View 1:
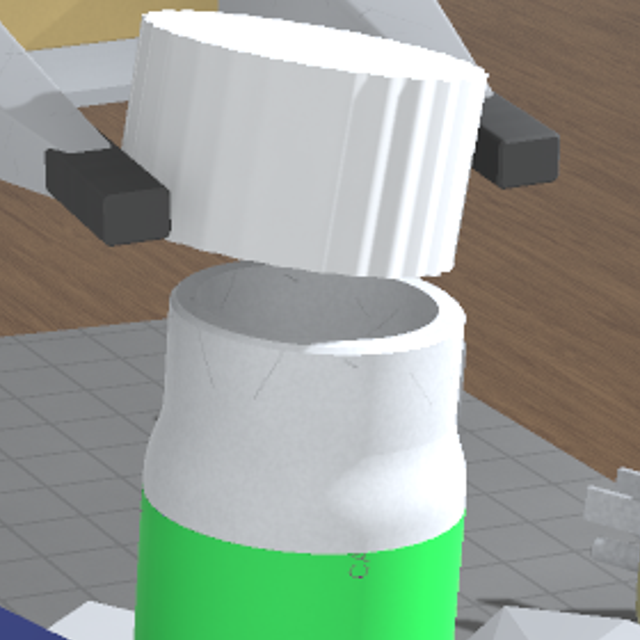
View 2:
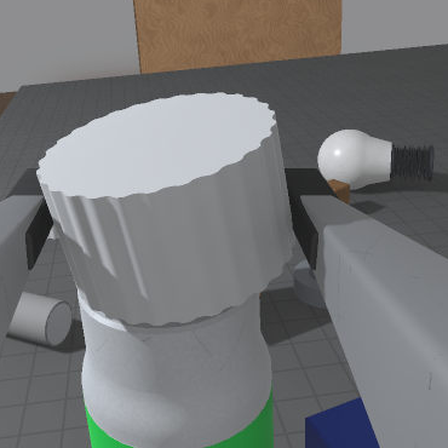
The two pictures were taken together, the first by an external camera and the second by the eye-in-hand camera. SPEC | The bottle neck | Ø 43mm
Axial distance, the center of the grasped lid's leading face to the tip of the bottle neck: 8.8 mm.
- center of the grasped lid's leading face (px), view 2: [183, 249]
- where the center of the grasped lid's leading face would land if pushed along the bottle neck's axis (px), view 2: [186, 283]
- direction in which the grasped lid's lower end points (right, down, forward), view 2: [0.22, 0.89, 0.41]
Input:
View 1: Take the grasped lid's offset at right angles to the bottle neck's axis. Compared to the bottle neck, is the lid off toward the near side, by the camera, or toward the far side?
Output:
Toward the far side, 2 mm.
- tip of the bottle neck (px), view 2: [167, 275]
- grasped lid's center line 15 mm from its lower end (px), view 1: [300, 134]
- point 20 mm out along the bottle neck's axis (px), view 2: [160, 198]
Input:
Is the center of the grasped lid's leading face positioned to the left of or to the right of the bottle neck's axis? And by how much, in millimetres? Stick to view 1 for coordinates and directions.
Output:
left, 6 mm
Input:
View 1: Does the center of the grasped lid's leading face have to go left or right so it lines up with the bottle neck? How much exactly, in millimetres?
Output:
right, 6 mm
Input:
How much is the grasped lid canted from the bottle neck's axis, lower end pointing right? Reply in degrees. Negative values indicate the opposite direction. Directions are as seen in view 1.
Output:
-6
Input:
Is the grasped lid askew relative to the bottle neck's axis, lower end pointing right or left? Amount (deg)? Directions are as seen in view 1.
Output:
left, 6°
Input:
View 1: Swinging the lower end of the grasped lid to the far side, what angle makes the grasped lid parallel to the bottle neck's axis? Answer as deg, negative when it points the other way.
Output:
7
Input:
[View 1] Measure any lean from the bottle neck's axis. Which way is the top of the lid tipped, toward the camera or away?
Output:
away
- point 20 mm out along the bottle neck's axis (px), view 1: [327, 167]
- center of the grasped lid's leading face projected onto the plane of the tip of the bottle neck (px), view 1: [279, 294]
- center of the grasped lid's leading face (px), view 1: [282, 236]
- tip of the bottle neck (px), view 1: [317, 301]
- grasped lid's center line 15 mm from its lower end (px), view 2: [168, 192]
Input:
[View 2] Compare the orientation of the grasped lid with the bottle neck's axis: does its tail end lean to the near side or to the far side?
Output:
near side
